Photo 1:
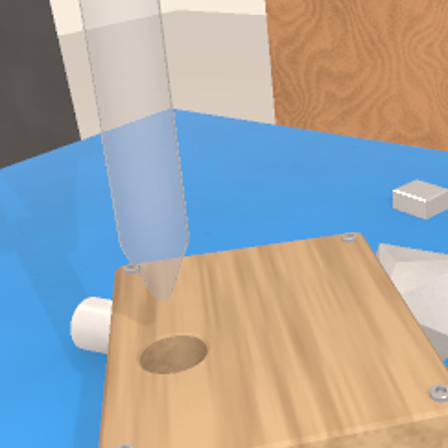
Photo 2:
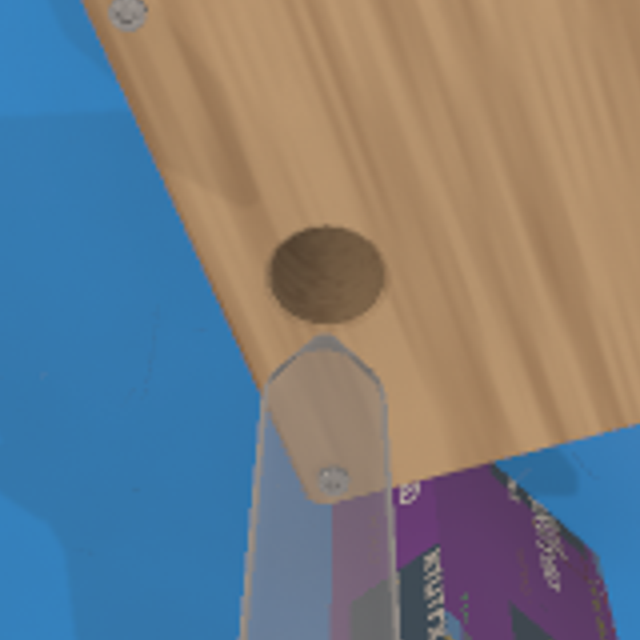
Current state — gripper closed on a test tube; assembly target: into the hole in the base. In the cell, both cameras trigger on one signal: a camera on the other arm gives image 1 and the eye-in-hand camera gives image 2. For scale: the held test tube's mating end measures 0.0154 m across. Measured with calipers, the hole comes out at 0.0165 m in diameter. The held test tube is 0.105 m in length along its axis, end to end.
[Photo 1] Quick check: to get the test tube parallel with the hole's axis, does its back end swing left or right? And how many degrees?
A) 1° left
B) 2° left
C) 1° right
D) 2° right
B
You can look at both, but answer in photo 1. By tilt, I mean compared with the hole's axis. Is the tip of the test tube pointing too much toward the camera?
Yes
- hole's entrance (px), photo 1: [173, 351]
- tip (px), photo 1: [163, 296]
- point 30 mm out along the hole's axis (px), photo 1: [153, 243]
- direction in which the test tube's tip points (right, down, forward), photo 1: [0.03, 0.91, 0.41]
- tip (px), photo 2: [324, 345]
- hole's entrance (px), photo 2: [326, 279]
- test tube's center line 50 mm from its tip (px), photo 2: [320, 612]
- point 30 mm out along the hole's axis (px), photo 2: [323, 412]
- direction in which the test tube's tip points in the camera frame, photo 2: [0.01, -0.37, 0.93]
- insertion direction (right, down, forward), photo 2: [0.02, -0.44, 0.90]
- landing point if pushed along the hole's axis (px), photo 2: [326, 279]
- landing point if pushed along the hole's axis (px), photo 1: [173, 351]
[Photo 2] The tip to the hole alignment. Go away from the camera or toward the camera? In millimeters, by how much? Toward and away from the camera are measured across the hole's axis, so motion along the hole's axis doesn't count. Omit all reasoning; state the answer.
0.0 mm
